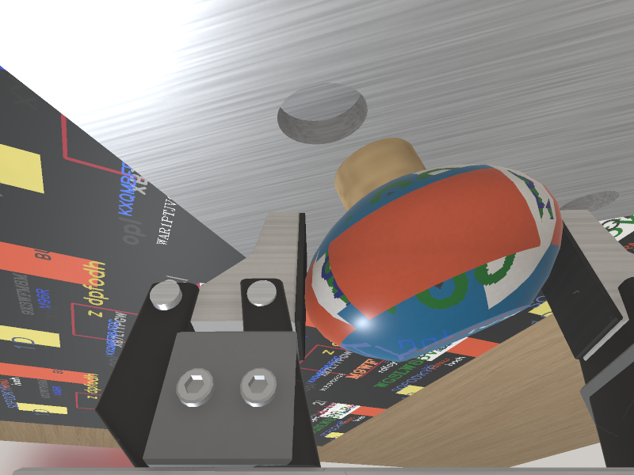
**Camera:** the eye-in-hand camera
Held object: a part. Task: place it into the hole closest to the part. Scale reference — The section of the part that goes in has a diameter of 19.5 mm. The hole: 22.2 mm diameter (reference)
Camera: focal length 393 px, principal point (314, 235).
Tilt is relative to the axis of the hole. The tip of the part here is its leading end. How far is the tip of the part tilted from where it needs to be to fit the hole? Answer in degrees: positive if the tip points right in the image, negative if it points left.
-14.8°
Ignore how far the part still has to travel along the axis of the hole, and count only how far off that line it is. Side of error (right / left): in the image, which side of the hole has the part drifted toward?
Right
